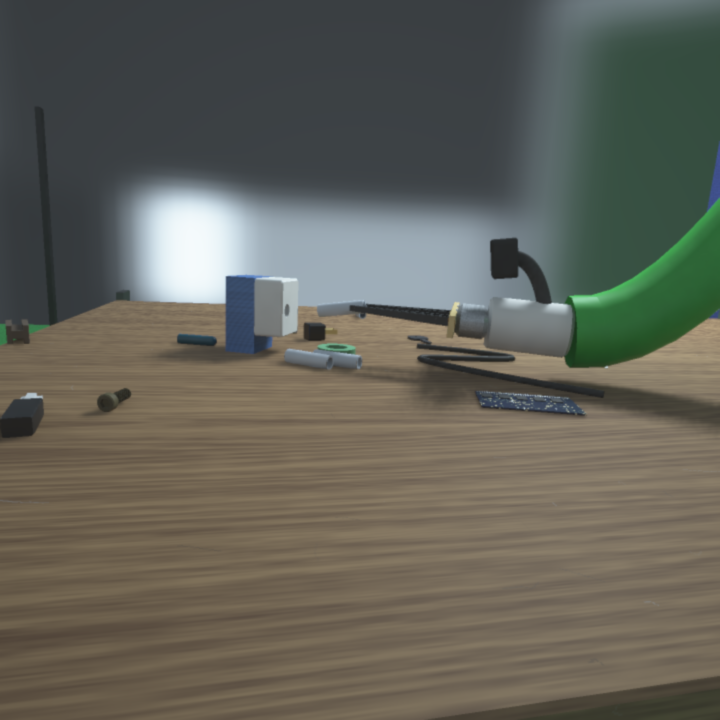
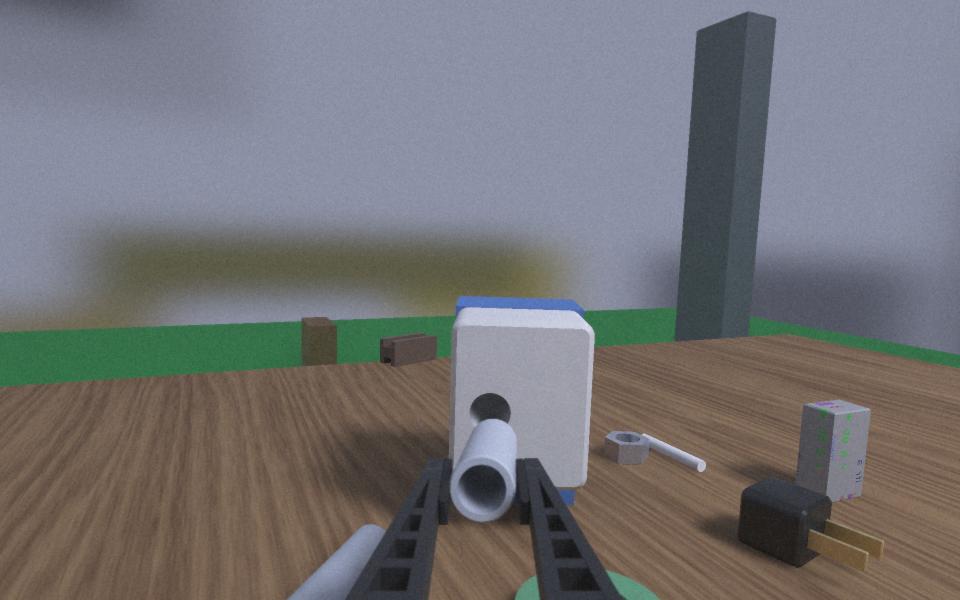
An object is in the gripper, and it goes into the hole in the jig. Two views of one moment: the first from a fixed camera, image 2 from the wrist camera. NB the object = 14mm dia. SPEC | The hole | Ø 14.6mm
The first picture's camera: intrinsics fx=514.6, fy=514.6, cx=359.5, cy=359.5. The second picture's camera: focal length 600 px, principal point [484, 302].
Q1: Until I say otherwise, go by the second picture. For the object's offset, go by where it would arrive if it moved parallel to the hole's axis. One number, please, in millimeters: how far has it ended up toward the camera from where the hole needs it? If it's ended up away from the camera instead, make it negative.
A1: +2.5 mm
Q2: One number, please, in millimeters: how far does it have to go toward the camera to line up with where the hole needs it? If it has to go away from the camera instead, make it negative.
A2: -2.5 mm
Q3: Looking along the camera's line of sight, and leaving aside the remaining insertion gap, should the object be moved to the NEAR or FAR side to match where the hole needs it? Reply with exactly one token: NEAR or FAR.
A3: FAR
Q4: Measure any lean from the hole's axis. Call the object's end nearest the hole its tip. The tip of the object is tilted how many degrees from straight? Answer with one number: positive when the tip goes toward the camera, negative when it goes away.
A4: -10°
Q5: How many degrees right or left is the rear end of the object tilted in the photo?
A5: 3° left.
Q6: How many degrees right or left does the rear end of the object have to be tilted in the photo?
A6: 3° right.
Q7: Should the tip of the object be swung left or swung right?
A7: It should be swung left.
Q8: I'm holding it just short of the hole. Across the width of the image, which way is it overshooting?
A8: To the right.
